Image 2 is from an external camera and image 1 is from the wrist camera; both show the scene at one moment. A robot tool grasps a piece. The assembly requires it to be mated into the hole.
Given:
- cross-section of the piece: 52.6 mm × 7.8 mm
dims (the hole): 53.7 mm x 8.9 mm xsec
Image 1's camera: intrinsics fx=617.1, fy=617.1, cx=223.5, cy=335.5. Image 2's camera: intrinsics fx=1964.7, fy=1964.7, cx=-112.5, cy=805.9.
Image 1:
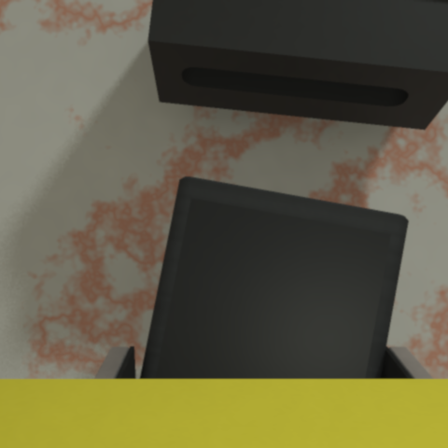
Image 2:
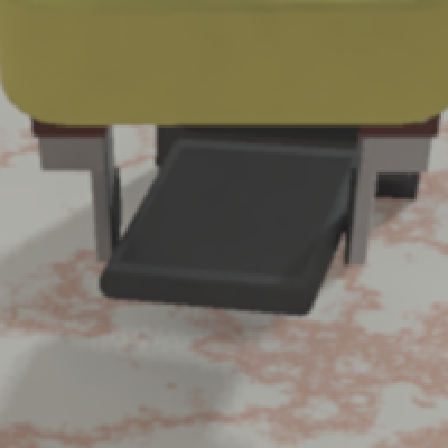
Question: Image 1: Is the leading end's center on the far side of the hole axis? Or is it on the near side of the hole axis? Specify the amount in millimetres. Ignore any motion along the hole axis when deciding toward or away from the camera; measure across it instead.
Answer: 2.9 mm to the near side
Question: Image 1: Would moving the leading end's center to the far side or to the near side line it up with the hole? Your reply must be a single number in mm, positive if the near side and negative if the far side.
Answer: -2.9
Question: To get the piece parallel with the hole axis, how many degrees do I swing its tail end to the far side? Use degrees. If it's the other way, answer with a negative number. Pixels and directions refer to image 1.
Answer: -2
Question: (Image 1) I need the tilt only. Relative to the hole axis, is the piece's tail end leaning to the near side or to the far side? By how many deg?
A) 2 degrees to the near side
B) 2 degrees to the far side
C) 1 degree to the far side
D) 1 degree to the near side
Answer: B
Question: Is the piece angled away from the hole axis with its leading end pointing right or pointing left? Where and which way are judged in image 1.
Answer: Right
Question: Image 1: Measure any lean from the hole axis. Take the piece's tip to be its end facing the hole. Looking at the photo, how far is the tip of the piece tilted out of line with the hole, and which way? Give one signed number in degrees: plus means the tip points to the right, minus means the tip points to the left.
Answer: 5°
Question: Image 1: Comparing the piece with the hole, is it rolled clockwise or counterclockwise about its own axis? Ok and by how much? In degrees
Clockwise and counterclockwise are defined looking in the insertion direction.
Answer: 2 degrees counterclockwise
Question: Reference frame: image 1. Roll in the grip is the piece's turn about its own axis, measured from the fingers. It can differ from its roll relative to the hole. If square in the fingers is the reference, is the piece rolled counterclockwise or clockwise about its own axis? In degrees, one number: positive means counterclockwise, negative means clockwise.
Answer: +2
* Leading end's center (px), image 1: (293, 199)
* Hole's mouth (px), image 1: (294, 87)
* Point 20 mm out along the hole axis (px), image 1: (286, 168)
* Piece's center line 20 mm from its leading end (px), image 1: (276, 284)
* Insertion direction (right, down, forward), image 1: [0.10, -0.99, 0.10]
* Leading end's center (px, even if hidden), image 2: (270, 157)
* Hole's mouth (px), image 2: (277, 121)
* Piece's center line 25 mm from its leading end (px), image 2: (247, 203)
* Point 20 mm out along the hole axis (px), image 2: (267, 154)
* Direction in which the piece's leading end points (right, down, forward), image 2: [0.36, -0.69, 0.63]
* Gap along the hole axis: 28.2 mm
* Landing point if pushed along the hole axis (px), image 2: (285, 111)
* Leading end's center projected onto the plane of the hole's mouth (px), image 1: (304, 81)
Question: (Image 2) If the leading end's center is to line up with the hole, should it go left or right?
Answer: Left
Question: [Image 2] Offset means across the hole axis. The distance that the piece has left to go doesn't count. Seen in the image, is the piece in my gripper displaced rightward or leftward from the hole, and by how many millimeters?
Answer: Rightward, 1.1 mm
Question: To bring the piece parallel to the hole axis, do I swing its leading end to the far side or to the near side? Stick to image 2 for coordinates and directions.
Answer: Far side
